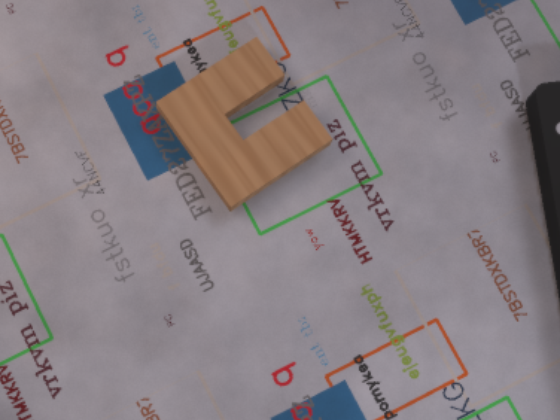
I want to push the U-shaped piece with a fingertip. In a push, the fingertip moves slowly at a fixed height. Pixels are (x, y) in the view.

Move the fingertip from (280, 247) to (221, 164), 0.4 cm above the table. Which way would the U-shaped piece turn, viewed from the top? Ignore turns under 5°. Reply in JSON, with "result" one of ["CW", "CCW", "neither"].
{"result": "CW"}
